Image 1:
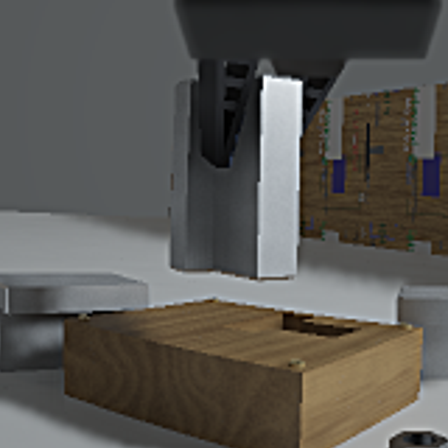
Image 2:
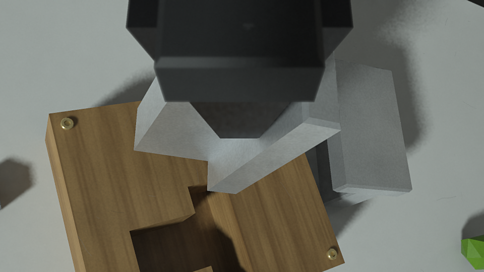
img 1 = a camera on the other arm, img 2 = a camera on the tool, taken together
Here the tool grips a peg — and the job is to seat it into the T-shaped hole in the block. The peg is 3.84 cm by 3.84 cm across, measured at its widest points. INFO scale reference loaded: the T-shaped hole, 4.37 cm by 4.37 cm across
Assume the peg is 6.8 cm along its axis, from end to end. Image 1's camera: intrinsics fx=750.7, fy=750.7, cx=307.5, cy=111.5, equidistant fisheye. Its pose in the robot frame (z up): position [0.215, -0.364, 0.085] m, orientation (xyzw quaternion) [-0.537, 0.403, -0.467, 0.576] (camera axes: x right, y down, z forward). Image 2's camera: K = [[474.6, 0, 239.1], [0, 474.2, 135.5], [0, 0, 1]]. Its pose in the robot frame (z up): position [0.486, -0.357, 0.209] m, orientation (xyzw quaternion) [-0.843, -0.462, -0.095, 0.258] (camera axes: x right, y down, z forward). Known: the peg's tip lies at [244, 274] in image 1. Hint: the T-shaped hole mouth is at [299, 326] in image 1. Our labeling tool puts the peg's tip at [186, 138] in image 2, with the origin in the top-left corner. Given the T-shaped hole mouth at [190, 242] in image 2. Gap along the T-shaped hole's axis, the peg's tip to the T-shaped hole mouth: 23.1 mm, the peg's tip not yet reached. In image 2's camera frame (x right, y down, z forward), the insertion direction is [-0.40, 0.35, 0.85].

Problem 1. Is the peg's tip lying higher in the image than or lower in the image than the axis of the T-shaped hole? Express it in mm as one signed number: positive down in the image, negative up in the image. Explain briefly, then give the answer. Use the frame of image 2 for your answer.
Tip at [186, 138], T-shaped hole at [190, 242]
Gap along the axis ≈ 23.1 mm
Pushed straight in, it lands at [169, 157]
Its miss has a component of 82.3 px up in the image
Scale that way ≈ 2.44 px/mm
Offset = 82.3 / 2.44 = 33.7 mm
Answer: -33.7

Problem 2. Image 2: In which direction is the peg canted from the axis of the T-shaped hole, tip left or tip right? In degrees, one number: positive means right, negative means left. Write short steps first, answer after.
Tip at [186, 138]
10 mm back along its center line: [195, 128]
If it were straight, that would be at [195, 128]
The difference has a component of 0.4 px right
At about 2.76 px/mm, that's 0.4 / 2.76 = 0.1 mm
Its back end leans asin(0.1 / 10) = 1° that way, so its tip points left
Answer: -1

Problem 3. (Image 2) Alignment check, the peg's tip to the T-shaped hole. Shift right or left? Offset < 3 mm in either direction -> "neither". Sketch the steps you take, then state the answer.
Tip at [186, 138], T-shaped hole at [190, 242]
Gap along the axis ≈ 23.1 mm
Pushed straight in, it lands at [169, 157]
Its miss has a component of 25.3 px left
Scale that way ≈ 2.43 px/mm
Offset = 25.3 / 2.43 = 10.4 mm
Answer: right

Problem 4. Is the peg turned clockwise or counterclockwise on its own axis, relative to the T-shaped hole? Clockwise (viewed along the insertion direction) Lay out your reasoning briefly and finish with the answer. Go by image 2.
Across its tip, its midline runs from [138, 130] to [231, 145]
Matched to the T-shaped hole, that would run from [139, 147] to [229, 130]
So it's rolled about 20° clockwise
Answer: clockwise

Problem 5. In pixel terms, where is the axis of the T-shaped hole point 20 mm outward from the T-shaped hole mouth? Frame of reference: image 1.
[301, 275]

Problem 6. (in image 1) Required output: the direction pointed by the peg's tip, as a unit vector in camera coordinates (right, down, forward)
[-0.03, 0.99, -0.11]

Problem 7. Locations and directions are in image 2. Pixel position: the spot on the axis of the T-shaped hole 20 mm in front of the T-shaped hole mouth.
[208, 233]

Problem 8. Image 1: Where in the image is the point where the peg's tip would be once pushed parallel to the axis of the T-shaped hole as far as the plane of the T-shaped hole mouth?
[242, 339]

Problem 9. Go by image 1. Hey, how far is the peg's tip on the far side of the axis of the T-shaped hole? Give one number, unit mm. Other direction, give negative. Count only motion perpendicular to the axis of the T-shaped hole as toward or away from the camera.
-28.4
